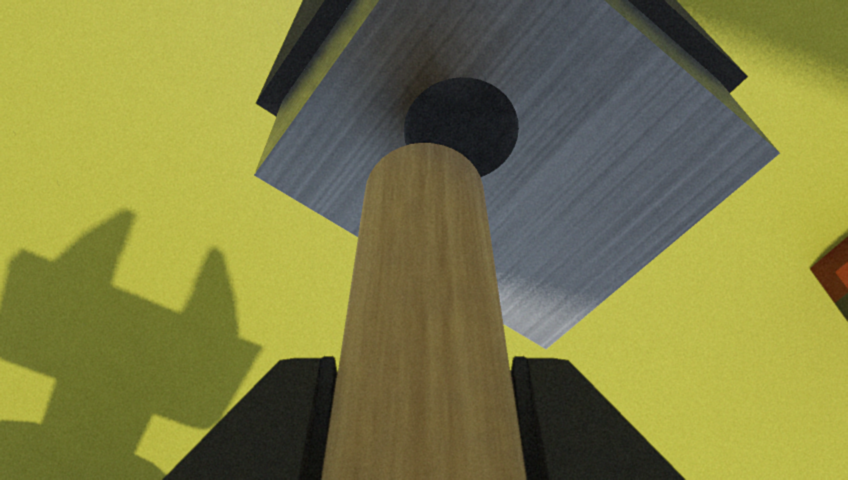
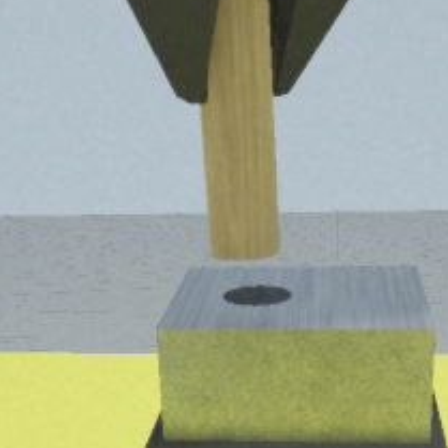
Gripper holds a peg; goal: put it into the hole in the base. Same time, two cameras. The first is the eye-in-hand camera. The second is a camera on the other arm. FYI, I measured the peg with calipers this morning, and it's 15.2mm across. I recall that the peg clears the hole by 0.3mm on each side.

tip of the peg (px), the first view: (424, 197)
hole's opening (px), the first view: (461, 131)
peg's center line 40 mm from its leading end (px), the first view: (423, 443)
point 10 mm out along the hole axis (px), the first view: (464, 168)
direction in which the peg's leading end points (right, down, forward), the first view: [0.00, -0.54, 0.84]
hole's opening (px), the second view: (257, 295)
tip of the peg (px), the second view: (245, 253)
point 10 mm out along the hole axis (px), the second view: (256, 252)
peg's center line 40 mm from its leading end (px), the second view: (233, 59)
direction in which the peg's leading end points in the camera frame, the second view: [0.06, 0.94, 0.33]
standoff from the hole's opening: 11.4 mm
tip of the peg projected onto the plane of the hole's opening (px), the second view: (247, 303)
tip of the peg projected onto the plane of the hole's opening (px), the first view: (424, 154)
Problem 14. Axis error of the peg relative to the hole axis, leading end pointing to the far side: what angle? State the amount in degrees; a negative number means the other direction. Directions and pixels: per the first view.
3
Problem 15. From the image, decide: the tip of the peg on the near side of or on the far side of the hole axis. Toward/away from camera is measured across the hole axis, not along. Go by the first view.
far side
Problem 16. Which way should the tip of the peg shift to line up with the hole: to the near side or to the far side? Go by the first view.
near side
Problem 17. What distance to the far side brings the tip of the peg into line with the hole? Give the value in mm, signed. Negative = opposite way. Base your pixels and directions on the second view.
5.6
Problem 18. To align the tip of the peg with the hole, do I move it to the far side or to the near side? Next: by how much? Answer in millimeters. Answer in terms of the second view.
far side, 5.6 mm
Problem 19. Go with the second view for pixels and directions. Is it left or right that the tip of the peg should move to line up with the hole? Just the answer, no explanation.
right
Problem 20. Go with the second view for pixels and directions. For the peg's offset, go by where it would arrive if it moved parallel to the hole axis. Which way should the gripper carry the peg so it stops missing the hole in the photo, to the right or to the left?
It should carry it to the right.
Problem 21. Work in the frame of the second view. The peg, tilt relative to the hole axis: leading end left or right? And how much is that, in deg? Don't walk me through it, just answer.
right, 2 deg
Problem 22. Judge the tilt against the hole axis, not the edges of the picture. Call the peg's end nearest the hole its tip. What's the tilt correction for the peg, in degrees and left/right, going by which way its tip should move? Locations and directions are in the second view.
2° left
